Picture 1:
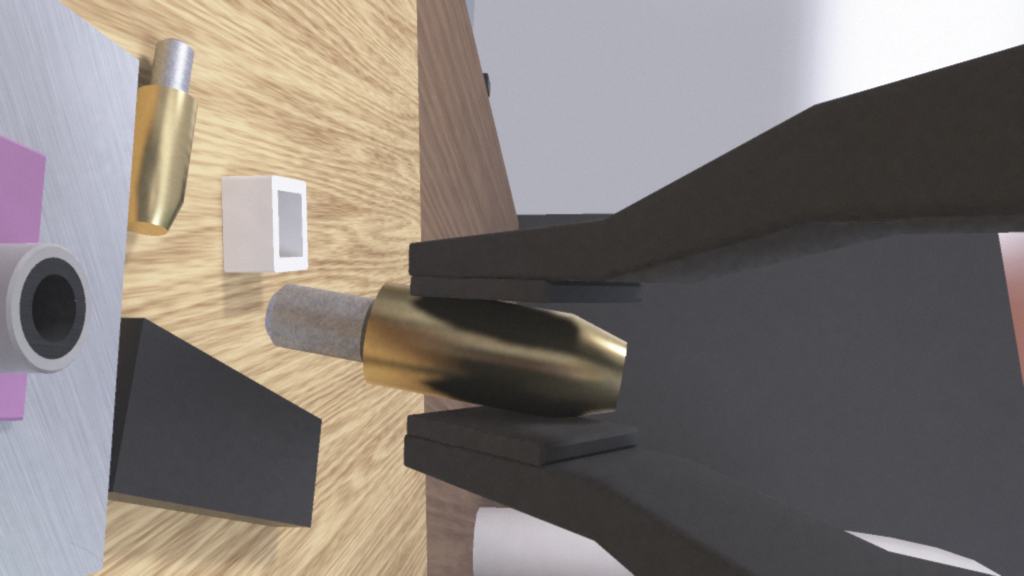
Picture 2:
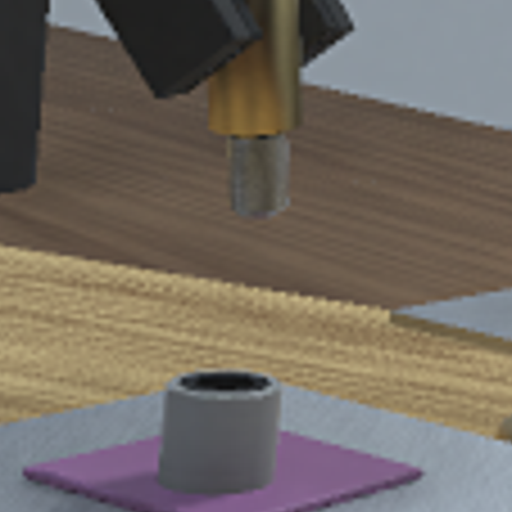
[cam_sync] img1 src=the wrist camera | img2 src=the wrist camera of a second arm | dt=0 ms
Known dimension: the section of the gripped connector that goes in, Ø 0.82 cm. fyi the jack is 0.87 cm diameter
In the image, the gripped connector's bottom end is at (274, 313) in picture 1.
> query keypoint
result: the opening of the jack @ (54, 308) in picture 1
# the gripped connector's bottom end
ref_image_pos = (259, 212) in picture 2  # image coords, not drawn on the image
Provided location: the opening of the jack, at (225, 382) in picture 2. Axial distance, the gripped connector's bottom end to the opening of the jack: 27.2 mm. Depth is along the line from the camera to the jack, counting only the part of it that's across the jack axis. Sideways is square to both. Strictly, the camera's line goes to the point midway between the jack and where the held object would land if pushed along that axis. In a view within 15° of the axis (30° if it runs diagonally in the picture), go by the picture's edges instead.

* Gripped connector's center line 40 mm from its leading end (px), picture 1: (584, 370)
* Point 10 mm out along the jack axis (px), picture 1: (129, 308)
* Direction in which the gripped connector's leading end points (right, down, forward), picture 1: [-0.98, -0.17, 0.11]
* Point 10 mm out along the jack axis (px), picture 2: (230, 318)
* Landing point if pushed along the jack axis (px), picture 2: (244, 388)
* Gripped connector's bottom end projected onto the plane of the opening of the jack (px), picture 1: (74, 313)

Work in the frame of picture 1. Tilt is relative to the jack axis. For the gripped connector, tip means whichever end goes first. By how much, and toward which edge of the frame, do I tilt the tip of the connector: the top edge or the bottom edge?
10° toward the bottom edge

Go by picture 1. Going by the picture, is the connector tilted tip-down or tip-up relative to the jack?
tip-up

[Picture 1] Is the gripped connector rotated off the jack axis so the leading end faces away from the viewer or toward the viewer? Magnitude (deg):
0°

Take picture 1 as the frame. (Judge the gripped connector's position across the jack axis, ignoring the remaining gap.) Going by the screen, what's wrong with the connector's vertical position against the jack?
It's low

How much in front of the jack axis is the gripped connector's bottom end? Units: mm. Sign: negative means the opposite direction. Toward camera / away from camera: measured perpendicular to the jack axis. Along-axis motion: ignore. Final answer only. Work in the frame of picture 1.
-4.1

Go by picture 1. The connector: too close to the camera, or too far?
Too far
